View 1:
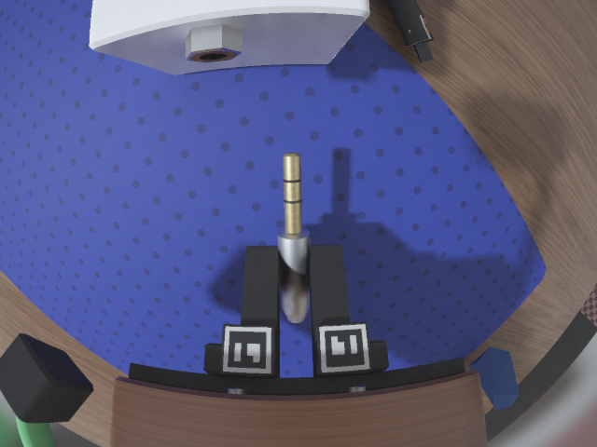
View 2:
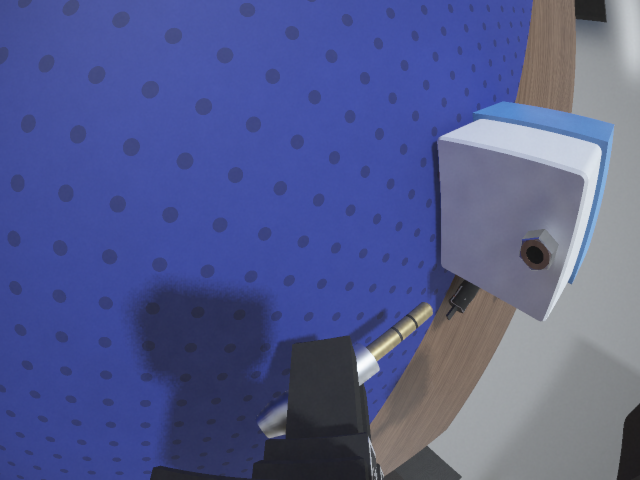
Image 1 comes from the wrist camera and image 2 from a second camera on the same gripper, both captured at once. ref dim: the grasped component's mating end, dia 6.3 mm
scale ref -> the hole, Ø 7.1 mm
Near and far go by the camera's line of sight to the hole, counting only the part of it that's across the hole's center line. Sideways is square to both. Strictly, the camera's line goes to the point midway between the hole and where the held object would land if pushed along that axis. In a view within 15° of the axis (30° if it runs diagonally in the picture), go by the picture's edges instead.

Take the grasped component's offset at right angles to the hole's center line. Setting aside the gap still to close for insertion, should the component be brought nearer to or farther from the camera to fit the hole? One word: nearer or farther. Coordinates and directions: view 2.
nearer
